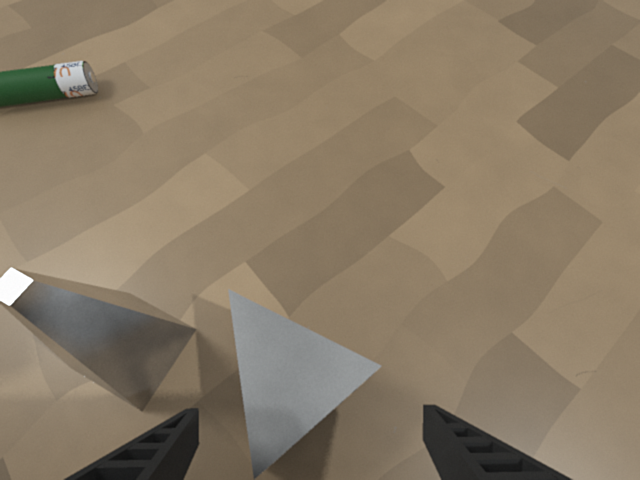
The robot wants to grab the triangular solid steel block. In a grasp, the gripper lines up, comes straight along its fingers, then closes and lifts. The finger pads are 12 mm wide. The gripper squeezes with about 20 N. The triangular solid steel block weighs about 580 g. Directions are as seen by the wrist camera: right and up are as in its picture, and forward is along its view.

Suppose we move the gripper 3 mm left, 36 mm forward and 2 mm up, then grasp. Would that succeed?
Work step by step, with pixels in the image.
Open fingertips: (219, 379) and (393, 377)
Their height above the table: 20 mm
Way in: clear.
The fingers overlap it by 25 mm from their tips.
Width at the pads: 55 mm
Once gripped, the pads press on it about 5° from head-on.
Weight: about 580 g
Center of mass: (289, 377)
The pads can hold that.
Answer: Yes.

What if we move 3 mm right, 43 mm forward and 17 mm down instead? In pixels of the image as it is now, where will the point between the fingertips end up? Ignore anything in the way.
(320, 414)

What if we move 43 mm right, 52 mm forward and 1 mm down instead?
(405, 372)
